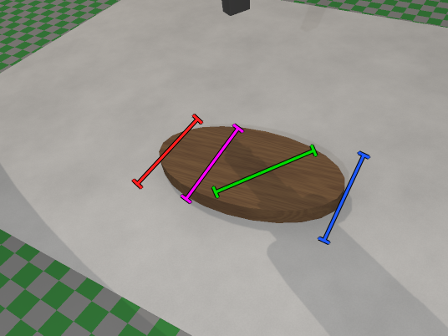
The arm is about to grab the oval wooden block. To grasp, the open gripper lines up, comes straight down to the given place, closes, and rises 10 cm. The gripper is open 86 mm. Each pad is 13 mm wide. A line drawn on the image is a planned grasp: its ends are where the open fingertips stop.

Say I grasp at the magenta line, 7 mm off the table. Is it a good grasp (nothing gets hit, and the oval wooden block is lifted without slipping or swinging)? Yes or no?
Yes
